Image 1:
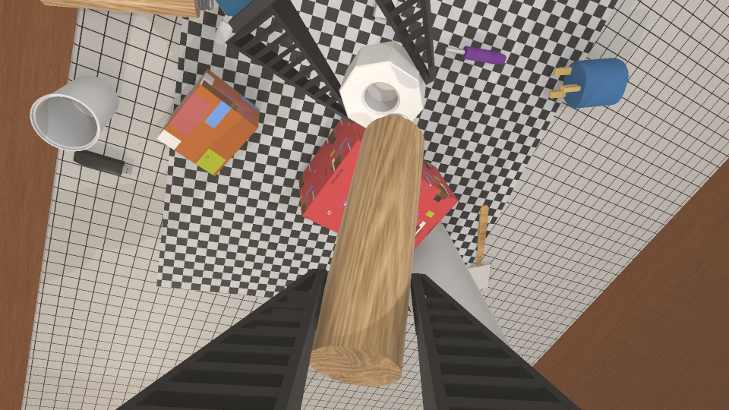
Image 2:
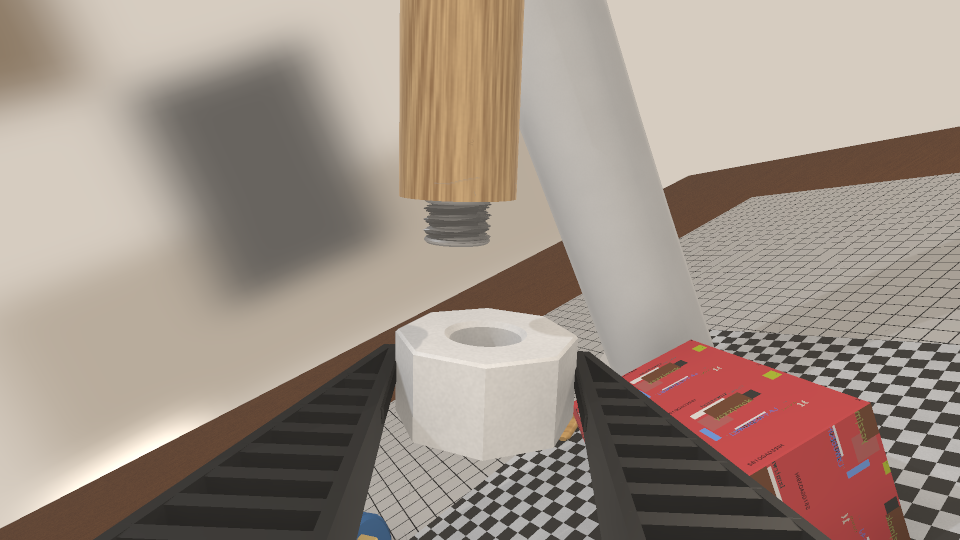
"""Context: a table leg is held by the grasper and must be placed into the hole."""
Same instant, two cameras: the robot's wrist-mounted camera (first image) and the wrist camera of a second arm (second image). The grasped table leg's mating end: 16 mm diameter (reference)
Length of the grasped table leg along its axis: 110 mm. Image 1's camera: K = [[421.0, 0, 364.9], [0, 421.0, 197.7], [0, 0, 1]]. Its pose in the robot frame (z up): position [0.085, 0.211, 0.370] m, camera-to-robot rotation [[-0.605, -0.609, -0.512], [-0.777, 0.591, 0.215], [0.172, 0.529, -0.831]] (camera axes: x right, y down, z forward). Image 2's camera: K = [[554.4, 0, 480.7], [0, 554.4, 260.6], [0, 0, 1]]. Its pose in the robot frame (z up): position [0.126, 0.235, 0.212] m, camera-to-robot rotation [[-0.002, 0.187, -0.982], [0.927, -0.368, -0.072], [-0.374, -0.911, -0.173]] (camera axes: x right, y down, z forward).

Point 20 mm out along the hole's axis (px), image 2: (488, 246)
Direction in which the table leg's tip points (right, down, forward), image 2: [-0.03, 0.98, 0.19]
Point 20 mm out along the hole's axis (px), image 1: (374, 123)
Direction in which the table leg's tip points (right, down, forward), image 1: [0.16, -0.72, 0.67]
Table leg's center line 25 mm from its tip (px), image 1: (389, 163)
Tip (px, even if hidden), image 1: (396, 126)
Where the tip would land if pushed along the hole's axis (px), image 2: (455, 323)

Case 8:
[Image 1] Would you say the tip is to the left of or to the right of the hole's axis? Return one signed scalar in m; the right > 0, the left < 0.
0.0097

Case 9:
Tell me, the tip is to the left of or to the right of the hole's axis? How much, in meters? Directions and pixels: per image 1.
0.0097 m right
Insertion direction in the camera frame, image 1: [0.16, -0.72, 0.67]
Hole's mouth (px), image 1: (380, 99)
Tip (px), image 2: (456, 242)
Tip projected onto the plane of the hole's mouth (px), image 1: (400, 102)
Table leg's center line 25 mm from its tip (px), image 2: (459, 132)
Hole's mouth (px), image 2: (485, 332)

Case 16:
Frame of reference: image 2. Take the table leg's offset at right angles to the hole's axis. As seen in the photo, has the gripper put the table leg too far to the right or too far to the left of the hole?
It has put it too far to the left.

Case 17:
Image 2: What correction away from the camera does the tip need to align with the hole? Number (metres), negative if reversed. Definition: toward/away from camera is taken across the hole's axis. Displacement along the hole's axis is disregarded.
-0.0065
